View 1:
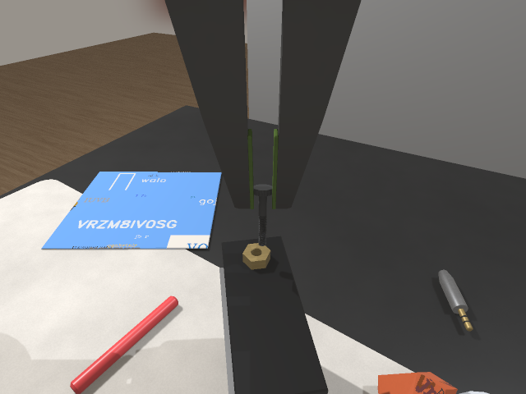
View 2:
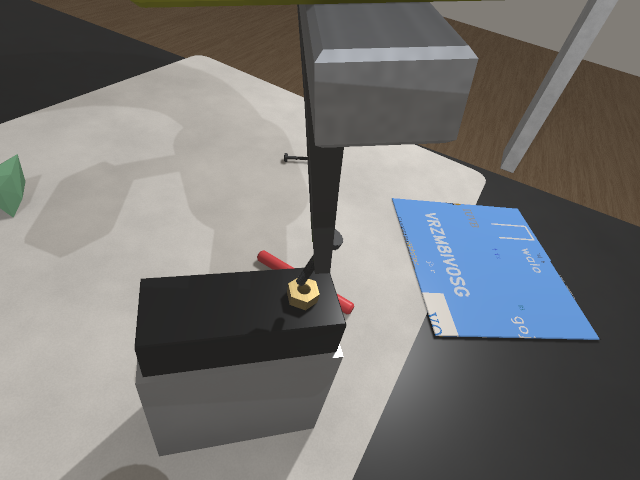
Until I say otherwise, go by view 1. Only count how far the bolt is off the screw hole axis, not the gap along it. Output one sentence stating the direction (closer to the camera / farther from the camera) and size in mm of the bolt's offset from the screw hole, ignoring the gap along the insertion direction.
The bolt is 2 mm closer to the camera.
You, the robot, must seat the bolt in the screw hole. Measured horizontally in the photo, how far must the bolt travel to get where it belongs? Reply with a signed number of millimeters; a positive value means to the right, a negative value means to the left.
-2 mm
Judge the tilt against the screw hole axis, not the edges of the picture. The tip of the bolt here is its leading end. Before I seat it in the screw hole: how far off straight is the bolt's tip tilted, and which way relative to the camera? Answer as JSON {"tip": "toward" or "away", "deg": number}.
{"tip": "toward", "deg": 16}
